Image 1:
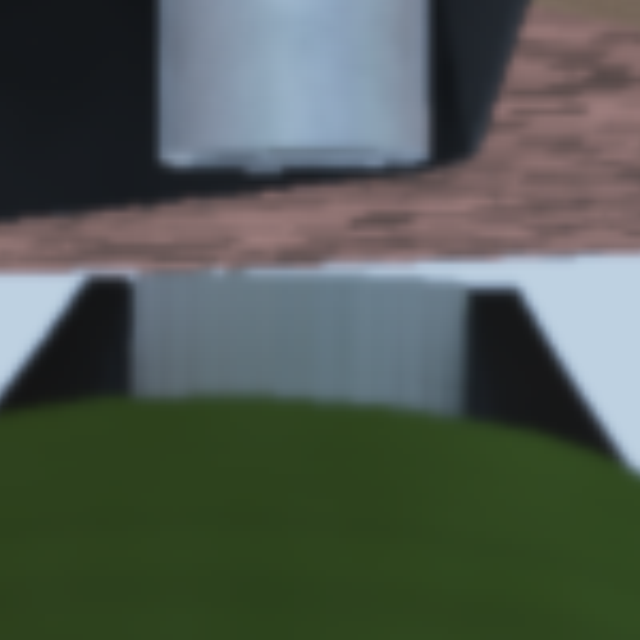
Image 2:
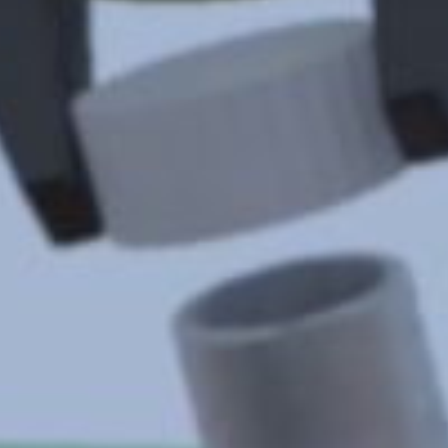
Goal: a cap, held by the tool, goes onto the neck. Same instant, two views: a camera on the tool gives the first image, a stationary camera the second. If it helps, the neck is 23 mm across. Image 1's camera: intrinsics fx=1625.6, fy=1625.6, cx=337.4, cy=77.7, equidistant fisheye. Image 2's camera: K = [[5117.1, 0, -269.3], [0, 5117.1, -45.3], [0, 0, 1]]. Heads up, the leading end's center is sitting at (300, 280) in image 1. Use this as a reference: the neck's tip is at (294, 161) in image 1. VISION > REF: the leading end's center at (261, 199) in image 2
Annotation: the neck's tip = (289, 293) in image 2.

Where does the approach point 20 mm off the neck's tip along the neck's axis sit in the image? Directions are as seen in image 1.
(297, 394)

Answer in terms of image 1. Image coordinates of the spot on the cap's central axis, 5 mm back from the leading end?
(299, 337)

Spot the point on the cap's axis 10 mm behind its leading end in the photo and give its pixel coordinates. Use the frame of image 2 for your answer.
(232, 96)

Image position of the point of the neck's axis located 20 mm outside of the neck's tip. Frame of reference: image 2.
(237, 90)

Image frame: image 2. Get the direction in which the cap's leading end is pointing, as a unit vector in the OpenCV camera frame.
[0.27, 0.96, 0.11]

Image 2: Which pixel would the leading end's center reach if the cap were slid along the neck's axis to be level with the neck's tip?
(287, 303)

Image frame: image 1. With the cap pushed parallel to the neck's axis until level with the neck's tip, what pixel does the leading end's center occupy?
(298, 163)

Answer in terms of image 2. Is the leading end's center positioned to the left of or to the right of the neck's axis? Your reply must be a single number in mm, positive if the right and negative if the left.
-0.4

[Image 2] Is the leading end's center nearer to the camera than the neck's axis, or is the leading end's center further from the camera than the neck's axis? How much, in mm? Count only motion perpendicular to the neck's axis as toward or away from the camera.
nearer, 3.2 mm

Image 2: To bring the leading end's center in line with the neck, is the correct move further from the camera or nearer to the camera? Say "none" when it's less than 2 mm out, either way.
further

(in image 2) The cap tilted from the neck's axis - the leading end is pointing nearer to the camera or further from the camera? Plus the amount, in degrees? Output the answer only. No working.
nearer, 4 deg

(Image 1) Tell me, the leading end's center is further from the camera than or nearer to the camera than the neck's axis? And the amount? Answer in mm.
further, 3.2 mm
